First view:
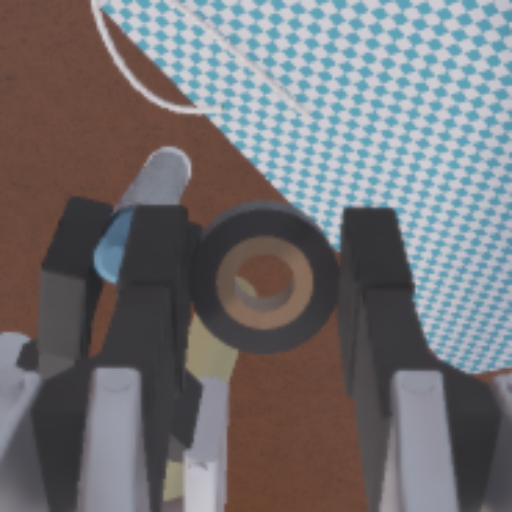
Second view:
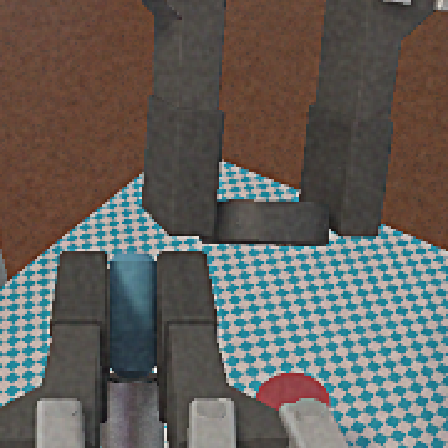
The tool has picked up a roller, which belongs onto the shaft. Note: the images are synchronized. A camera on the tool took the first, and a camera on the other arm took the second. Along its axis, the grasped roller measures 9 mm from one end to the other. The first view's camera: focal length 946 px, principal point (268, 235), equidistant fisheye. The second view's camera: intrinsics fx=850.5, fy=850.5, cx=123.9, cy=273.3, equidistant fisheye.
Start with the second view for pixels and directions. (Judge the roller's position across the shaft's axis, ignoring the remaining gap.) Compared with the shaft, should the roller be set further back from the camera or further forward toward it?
Further forward

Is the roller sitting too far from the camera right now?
Yes

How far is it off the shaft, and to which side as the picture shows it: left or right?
28.0 mm to the right

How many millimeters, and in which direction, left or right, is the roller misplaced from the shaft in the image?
28.0 mm, right

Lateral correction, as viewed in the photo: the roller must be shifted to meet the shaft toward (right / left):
Left
